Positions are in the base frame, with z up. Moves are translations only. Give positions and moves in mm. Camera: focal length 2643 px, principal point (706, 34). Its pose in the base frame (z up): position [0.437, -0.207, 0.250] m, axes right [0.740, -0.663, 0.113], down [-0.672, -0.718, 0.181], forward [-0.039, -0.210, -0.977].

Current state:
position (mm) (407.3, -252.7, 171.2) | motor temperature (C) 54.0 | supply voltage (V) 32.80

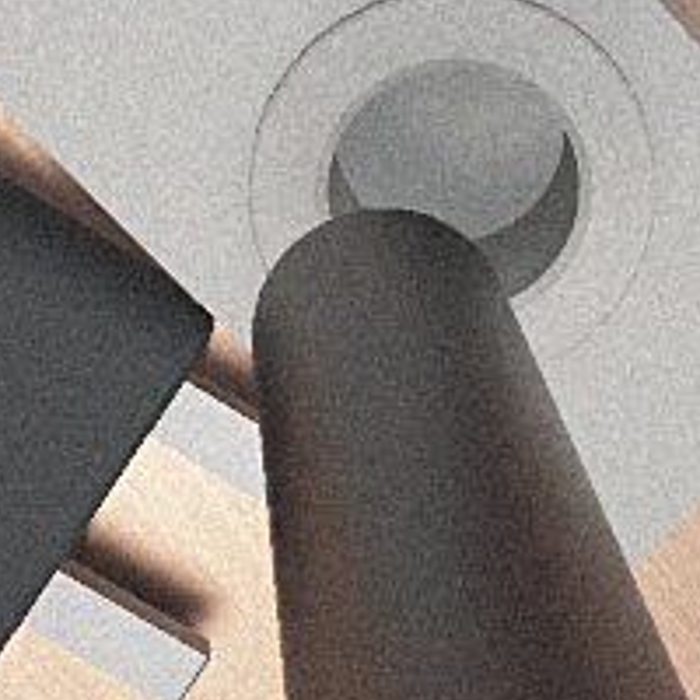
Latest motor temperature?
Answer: 54.0 C
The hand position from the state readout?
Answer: (407.3, -252.7, 171.2)
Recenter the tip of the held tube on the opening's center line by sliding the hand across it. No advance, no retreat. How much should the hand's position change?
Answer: (7.6, -0.2, 0.0)
